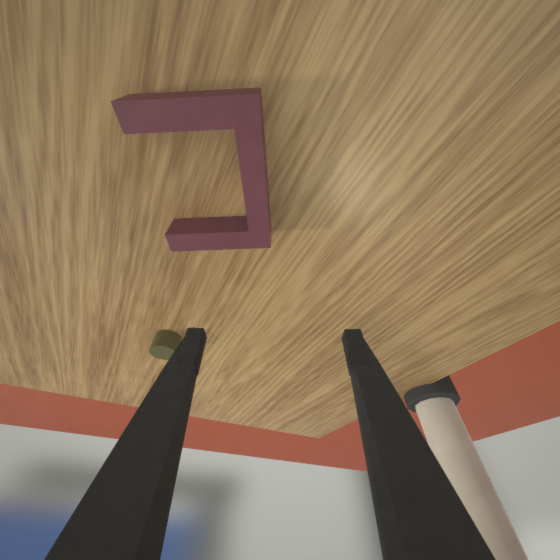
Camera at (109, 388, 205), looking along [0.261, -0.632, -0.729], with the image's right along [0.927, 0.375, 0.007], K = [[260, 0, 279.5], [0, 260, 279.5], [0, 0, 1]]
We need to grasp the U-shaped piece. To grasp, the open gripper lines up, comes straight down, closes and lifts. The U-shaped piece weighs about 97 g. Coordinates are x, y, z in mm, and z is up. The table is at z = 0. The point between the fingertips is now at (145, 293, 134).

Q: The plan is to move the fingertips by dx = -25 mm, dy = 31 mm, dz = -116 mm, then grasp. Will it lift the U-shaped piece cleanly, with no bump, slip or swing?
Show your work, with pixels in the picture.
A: Open fingertips: (212, 160) and (304, 162)
Their height above the table: 17 mm
Way in: clear.
The fingers overlap it by 8 mm from their tips.
Width at the pads: 16 mm
Once gripped, the pads press on it head-on.
Weight: about 97 g
Center of mass: (223, 180), 28 mm horizontally from the middle of where it's gripped
The pads can hold that.
Answer: Yes
